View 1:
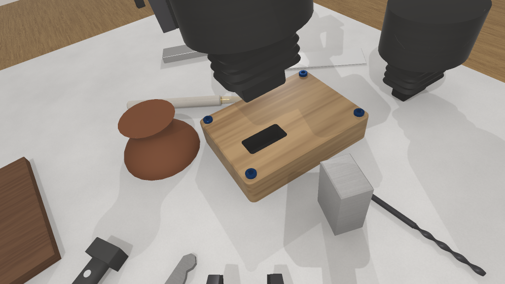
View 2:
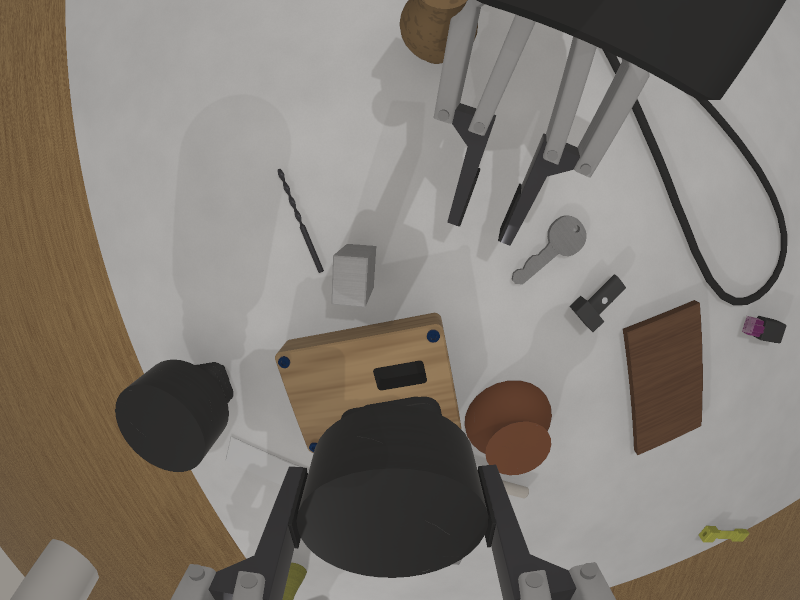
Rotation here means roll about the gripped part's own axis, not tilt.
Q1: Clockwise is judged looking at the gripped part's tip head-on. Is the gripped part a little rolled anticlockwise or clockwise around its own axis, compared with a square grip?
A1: clockwise
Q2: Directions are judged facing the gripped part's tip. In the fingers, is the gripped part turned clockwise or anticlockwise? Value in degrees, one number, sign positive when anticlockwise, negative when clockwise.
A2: -11
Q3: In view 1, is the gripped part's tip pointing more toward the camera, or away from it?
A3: away
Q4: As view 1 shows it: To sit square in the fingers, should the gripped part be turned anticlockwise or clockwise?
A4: clockwise
